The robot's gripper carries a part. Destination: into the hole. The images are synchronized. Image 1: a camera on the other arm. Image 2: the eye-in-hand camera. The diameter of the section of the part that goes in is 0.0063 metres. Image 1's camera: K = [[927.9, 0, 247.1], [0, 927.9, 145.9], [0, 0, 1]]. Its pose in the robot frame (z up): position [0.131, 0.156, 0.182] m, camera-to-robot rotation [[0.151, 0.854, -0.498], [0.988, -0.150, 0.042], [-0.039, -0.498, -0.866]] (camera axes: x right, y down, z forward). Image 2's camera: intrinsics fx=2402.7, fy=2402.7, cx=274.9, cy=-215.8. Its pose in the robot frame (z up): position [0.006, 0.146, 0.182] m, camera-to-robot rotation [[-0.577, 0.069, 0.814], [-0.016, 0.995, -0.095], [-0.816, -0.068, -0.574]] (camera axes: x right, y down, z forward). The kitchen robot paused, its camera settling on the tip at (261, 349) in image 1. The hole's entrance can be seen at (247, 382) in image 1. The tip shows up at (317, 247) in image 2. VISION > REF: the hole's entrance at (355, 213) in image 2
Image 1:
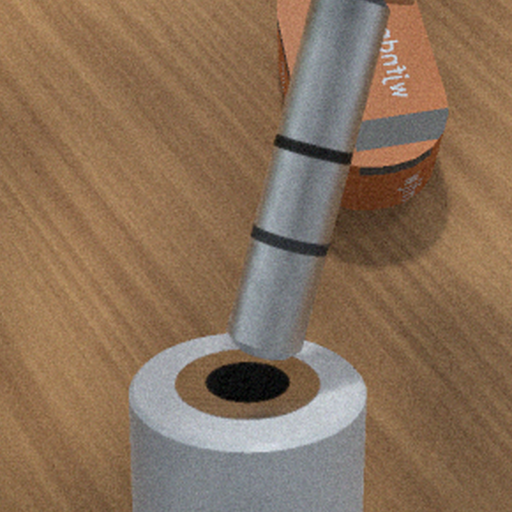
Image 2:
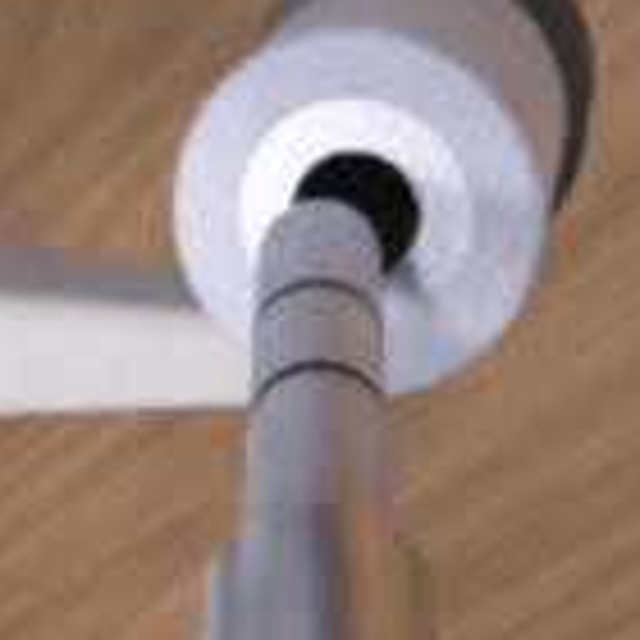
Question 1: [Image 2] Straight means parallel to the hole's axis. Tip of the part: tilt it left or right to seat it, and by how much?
Right by 8°
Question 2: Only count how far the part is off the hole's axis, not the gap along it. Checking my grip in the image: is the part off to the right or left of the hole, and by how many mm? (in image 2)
Left, 1.5 mm
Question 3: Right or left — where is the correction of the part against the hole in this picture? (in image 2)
Right
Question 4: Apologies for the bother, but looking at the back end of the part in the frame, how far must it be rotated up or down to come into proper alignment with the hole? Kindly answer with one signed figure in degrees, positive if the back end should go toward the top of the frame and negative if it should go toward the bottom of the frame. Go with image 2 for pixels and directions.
+15°
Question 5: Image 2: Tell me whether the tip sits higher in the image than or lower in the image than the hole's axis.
Lower
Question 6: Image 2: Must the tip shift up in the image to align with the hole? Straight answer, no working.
Yes
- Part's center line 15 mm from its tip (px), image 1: (307, 172)
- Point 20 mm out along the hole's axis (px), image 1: (247, 151)
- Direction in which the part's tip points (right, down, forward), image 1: [-0.25, 0.97, 0.08]
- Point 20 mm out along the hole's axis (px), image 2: (300, 309)
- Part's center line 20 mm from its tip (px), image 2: (319, 465)
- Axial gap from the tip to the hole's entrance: 3.7 mm
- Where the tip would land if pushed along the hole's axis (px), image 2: (327, 231)
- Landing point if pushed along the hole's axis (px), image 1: (261, 390)
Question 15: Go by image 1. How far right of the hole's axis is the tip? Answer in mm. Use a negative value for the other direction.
1.1
